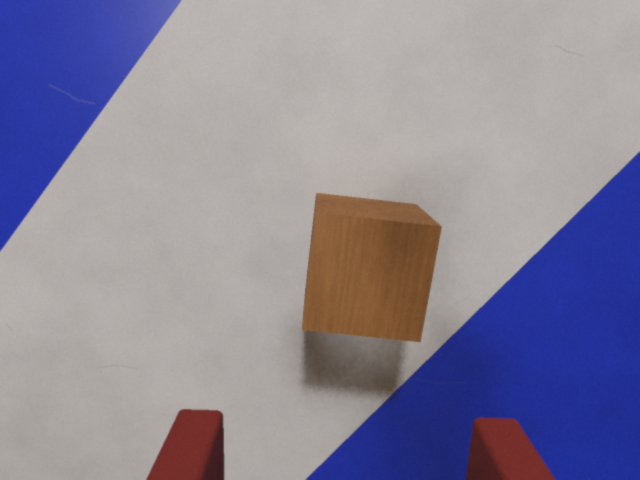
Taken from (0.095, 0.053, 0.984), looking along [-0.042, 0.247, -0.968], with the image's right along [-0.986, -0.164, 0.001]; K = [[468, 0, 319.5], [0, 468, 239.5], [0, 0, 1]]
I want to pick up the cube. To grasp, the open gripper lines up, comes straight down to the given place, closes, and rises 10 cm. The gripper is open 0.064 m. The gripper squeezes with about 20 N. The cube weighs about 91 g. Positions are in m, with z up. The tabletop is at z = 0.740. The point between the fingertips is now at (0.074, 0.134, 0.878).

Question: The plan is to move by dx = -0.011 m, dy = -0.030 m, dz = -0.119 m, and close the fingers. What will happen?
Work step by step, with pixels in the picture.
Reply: Open fingertips: (300, 234) and (429, 238)
Their height above the table: 0.020 m
Way in: clear.
The fingers overlap it by 0.034 m from their tips.
Width at the pads: 0.054 m
Once gripped, the pads press on it about 5° from head-on.
Weight: about 91 g
Center of mass: (364, 261), 0.011 m horizontally from the middle of where it's gripped
The pads can hold that.
Answer: It's held firmly, and lifts cleanly.

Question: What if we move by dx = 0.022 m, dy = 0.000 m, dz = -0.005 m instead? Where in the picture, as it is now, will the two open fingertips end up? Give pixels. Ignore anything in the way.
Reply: (147, 421) and (382, 427)

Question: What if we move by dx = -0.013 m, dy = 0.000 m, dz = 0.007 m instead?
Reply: (272, 470) and (526, 477)

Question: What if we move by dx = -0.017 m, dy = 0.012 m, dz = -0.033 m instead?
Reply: (290, 414) and (478, 420)

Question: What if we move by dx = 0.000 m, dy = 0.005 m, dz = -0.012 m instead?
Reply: (231, 432) and (450, 438)

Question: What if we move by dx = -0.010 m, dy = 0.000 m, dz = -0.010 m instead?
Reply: (268, 426) and (491, 433)
